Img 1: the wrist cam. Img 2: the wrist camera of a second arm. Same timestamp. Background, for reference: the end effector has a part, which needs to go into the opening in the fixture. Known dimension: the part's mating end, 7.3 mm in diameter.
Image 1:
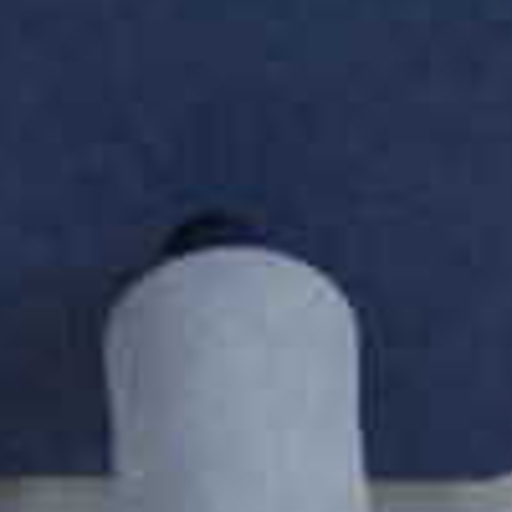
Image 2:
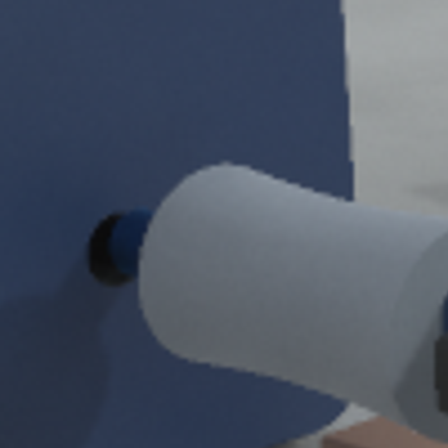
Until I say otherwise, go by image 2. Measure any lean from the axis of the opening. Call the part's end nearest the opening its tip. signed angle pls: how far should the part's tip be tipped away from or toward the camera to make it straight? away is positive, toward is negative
+2°
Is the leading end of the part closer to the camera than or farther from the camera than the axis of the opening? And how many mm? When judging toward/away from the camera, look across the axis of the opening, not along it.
0.4 mm farther
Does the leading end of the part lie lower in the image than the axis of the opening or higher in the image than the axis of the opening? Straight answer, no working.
Higher
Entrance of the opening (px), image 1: (212, 251)
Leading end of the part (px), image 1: (223, 254)
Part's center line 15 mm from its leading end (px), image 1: (231, 367)
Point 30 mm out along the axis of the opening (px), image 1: (214, 487)
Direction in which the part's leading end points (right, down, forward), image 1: [0.00, -0.70, 0.71]
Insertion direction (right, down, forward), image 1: [0.03, -0.69, 0.72]
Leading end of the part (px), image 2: (135, 241)
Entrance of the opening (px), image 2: (117, 249)
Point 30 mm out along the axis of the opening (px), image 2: (308, 302)
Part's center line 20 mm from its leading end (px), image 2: (265, 276)
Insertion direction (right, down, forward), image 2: [-0.47, -0.14, 0.87]
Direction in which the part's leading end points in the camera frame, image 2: [-0.50, -0.15, 0.85]
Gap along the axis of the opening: 1.9 mm
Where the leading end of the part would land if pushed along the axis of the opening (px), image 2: (124, 238)
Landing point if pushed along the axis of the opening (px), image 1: (223, 241)
